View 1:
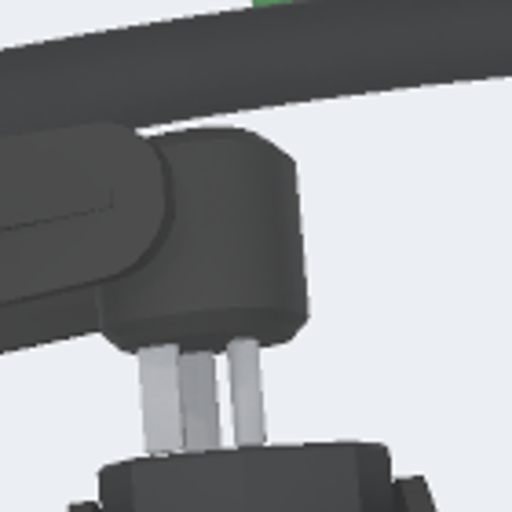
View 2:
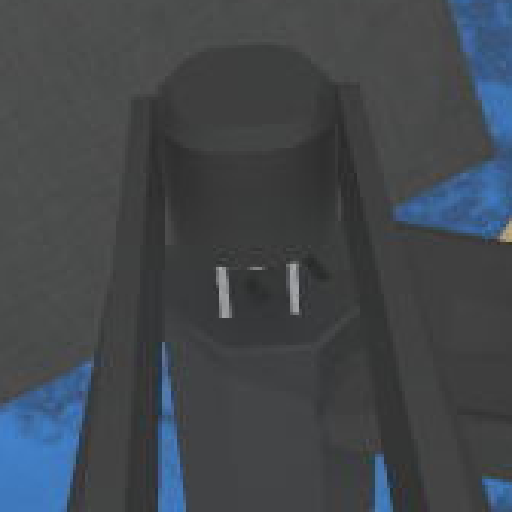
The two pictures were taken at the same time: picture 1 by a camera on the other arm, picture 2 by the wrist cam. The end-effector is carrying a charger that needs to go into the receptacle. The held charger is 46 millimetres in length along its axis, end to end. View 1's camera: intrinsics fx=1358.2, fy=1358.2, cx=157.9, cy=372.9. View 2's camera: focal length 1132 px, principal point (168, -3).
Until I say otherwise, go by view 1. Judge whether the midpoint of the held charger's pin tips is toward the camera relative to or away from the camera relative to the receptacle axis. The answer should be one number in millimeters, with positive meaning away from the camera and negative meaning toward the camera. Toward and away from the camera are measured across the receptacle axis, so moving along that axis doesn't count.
5.9
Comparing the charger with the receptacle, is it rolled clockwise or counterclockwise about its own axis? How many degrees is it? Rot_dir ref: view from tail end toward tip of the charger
Clockwise, 23°
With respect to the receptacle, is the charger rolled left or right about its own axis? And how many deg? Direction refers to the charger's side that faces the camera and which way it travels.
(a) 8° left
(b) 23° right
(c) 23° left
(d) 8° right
c
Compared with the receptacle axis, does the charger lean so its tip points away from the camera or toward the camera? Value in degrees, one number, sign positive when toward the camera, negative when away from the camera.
0
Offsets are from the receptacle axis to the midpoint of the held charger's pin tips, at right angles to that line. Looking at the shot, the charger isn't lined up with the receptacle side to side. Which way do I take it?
Right
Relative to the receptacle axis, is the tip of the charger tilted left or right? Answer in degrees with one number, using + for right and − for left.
0
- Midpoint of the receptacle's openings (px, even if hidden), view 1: (250, 452)
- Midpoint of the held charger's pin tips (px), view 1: (215, 450)
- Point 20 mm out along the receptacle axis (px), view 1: (239, 318)
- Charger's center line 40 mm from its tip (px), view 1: (194, 192)
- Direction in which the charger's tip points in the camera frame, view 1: [0.08, 0.99, -0.11]
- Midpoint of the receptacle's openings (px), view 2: (273, 261)
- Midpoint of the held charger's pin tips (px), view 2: (258, 284)
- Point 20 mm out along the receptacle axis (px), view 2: (269, 181)
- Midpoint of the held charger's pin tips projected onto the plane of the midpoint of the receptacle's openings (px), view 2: (258, 288)
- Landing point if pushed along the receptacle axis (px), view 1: (215, 457)
